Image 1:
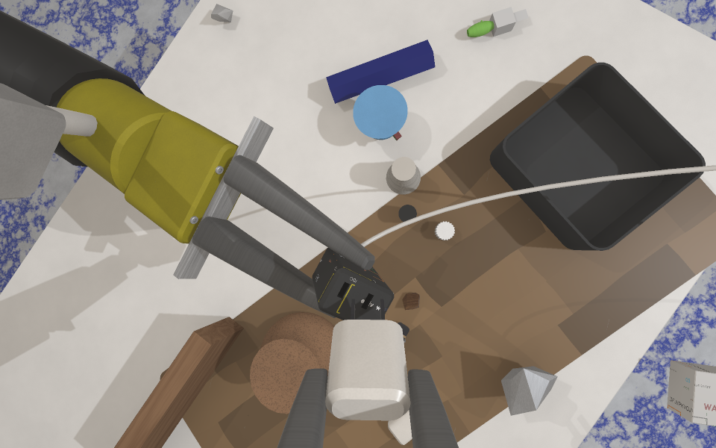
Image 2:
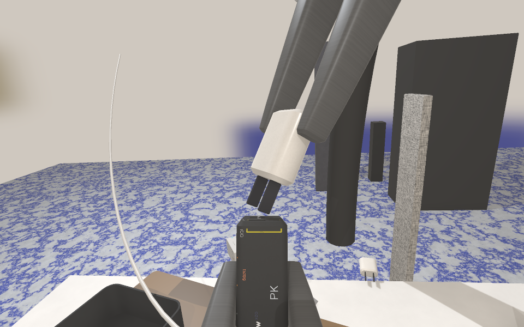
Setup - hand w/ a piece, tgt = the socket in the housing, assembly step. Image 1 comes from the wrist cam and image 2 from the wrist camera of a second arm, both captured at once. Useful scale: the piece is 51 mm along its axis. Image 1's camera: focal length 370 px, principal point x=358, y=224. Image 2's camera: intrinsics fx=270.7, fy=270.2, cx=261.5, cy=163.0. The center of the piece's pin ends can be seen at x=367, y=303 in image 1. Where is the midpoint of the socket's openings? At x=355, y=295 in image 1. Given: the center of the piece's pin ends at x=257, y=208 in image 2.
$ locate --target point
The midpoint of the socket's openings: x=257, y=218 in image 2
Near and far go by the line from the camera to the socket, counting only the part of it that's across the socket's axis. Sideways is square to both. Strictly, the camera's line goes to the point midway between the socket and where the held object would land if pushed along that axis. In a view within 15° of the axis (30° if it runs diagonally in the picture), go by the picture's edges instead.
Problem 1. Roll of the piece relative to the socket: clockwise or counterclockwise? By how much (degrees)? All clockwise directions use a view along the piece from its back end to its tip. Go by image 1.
31° counterclockwise
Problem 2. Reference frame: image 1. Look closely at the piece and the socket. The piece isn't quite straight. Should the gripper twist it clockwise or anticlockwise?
clockwise
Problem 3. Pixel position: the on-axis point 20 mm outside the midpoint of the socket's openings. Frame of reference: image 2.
x=257, y=176
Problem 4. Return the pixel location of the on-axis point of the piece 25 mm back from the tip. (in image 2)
x=276, y=162
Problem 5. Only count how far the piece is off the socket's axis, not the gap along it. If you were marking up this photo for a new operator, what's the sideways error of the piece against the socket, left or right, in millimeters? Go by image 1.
Right, 3.1 mm
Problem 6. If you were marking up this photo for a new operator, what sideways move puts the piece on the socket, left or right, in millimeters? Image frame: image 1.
Left, 3.1 mm
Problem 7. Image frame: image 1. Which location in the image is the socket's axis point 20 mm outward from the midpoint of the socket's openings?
x=364, y=313
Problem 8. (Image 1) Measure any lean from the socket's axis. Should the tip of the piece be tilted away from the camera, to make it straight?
Yes
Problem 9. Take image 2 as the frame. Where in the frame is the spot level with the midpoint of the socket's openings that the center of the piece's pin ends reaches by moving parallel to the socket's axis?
x=257, y=217
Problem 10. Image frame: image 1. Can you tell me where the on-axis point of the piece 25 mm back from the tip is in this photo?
x=367, y=347
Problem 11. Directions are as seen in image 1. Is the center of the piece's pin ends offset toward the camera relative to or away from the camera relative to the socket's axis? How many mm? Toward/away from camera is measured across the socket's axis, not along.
4.3 mm away
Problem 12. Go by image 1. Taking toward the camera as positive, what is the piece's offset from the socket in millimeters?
-4.3 mm
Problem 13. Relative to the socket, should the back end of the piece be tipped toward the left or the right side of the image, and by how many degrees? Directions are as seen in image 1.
Toward the right side, 19 degrees
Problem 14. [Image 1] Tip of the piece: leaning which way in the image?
Right
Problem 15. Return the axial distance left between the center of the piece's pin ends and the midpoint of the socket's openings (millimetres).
4.4
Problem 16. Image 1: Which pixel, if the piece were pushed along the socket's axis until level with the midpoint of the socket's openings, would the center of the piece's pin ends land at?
x=365, y=300
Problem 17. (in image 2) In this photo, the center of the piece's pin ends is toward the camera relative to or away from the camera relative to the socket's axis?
away
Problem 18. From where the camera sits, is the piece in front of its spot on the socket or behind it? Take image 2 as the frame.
behind
